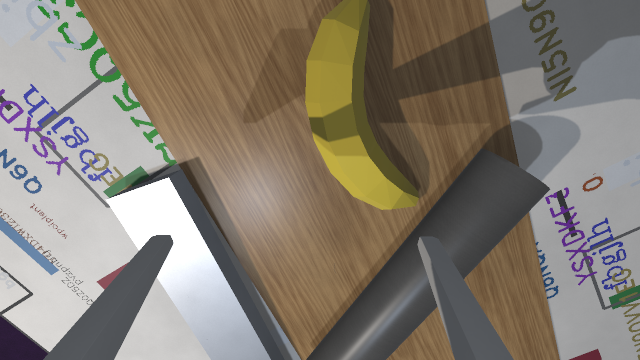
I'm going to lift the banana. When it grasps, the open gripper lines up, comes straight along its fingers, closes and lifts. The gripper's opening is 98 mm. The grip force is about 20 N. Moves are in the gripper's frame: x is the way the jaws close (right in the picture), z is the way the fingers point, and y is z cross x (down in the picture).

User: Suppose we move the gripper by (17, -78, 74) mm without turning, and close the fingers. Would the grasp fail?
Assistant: Yes

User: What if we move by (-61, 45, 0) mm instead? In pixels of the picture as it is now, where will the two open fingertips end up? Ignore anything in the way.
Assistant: (75, 302) and (275, 304)

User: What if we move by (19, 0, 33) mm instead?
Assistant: (239, 189) and (436, 190)

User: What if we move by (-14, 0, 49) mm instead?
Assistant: (186, 172) and (367, 173)
